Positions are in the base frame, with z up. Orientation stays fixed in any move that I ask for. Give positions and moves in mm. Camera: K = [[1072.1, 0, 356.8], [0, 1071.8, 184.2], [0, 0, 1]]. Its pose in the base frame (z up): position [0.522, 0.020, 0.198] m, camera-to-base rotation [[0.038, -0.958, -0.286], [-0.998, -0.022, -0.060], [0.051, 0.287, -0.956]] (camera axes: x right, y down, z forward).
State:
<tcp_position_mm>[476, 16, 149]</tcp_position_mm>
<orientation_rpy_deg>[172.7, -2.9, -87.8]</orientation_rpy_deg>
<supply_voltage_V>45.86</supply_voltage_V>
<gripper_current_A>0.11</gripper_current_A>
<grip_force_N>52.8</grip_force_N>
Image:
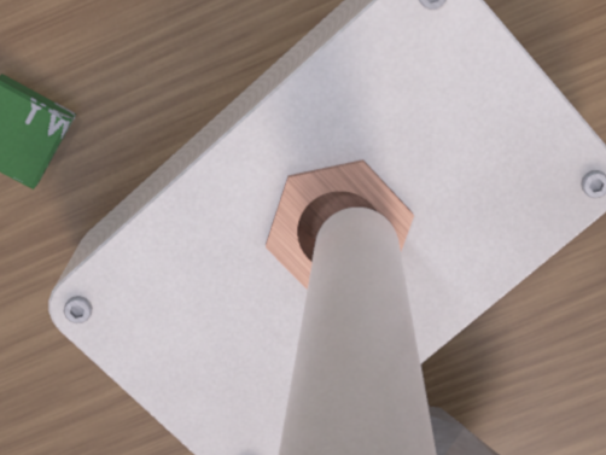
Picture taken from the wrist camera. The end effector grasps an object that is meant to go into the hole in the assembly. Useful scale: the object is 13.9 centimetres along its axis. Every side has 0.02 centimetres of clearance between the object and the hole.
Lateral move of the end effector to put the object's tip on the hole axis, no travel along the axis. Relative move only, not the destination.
[2, 3, 0]

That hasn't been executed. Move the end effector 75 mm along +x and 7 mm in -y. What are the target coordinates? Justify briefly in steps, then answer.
Now at [476, 16, 149]
Move by [75, -7, 0]
x: 476 + 75 = 551
y: 16 - 7 = 9
z: 149 + 0 = 149
Final answer: [551, 9, 149]
